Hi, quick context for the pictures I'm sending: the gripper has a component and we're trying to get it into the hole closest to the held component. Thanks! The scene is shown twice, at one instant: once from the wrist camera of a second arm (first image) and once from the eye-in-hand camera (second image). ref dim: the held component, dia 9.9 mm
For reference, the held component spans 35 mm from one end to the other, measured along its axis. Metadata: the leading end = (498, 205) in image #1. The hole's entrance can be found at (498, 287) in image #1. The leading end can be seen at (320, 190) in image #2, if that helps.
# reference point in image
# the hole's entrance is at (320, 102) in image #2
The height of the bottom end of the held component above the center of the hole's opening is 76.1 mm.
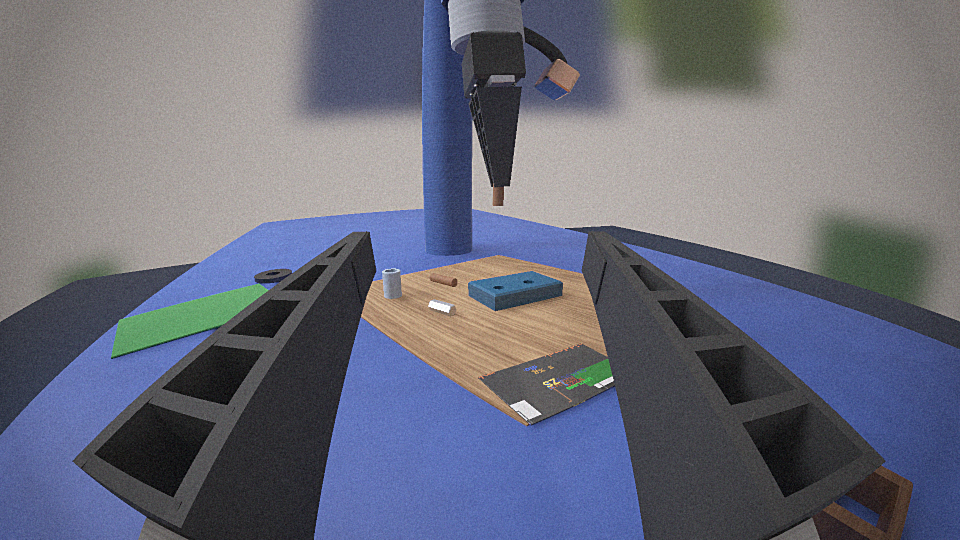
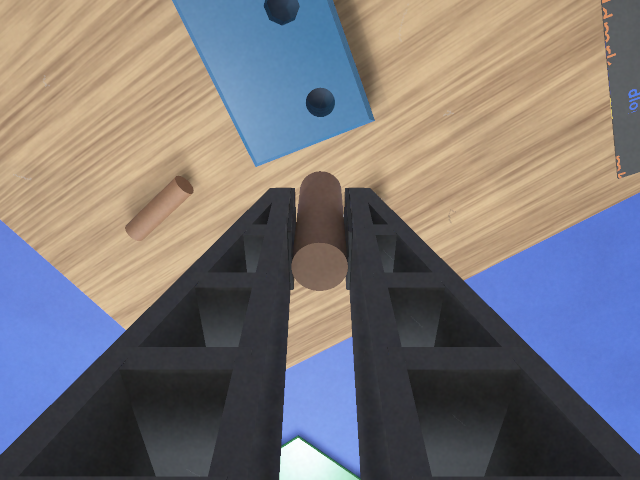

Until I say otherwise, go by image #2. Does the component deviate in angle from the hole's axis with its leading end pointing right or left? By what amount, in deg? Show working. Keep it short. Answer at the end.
Leading end at (320, 190)
30 mm back along its center line: (319, 253)
If it were straight, that would be at (321, 258)
The difference has a component of 1.2 px left
At about 5.43 px/mm, that's 1.2 / 5.43 = 0.2 mm
Its back end leans asin(0.2 / 30) = 0° that way
Final answer: 0°
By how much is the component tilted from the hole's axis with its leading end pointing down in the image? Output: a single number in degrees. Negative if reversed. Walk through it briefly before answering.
Leading end at (320, 190)
30 mm back along its center line: (319, 253)
If it were straight, that would be at (321, 258)
The difference has a component of 5.3 px up in the image
At about 4.59 px/mm, that's 5.3 / 4.59 = 1.2 mm
Its back end leans asin(1.2 / 30) = 2° that way, so its leading end points down in the image
Final answer: 2
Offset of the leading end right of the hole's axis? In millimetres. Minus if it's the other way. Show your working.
Leading end at (320, 190), hole at (320, 102)
Gap along the axis ≈ 76.1 mm
Pushed straight in, it lands at (320, 105)
Its miss has a component of 0.2 px left
Scale that way ≈ 2.69 px/mm
Offset = 0.2 / 2.69 = 0.1 mm
Final answer: -0.1
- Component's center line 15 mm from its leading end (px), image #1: (498, 189)
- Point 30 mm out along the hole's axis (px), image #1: (499, 256)
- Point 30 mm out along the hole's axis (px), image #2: (320, 127)
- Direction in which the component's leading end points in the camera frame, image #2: [0.01, -0.47, 0.88]
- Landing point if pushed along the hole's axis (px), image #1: (497, 287)
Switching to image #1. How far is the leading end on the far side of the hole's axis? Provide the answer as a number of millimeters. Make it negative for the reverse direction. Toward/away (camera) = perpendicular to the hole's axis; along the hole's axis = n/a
-0.1
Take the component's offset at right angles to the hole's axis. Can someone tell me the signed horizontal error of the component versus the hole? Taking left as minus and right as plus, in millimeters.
-0.9 mm
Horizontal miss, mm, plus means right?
-0.9 mm
